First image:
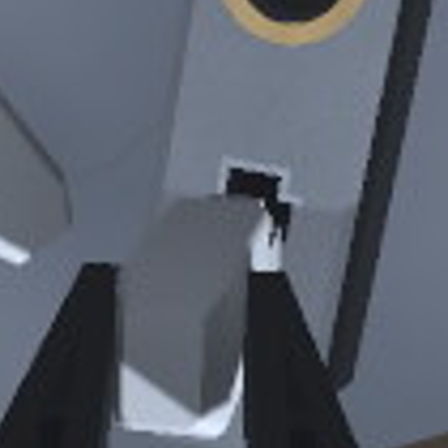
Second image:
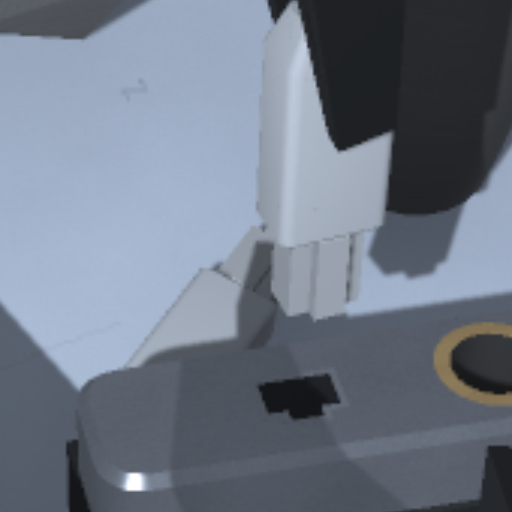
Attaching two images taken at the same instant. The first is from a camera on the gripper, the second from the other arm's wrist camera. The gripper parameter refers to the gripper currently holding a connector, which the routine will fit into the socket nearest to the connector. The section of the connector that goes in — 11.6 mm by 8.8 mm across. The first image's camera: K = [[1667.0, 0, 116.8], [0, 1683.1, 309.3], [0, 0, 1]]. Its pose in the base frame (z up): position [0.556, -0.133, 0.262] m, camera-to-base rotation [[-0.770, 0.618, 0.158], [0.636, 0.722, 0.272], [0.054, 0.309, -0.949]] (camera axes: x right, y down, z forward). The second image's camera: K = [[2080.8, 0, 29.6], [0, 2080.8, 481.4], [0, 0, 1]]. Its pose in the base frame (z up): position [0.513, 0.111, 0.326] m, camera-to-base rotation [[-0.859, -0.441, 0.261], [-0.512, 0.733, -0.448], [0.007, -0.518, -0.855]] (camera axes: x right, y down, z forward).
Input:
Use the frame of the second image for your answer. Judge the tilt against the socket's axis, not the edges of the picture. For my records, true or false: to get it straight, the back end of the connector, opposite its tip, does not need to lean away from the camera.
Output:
True
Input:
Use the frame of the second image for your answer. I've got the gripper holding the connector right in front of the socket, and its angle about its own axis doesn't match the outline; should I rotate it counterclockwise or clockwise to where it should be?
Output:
Rotate it 7° clockwise.
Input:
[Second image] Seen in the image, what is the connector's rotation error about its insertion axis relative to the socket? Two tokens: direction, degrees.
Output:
anticlockwise 7
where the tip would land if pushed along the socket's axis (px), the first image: (249, 206)
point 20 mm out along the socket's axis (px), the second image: (306, 299)
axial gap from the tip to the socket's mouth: 20.5 mm
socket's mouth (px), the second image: (298, 393)
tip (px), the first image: (234, 242)
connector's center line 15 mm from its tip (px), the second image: (320, 217)
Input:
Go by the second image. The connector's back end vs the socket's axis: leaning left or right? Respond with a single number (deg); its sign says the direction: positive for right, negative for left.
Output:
-1
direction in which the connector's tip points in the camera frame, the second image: [0.04, 0.72, 0.70]
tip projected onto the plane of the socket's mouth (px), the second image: (306, 392)
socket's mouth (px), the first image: (247, 215)
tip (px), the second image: (314, 296)
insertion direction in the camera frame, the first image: [0.16, -0.27, 0.95]
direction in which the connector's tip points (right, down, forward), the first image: [0.20, -0.27, 0.94]
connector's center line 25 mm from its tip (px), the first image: (203, 296)
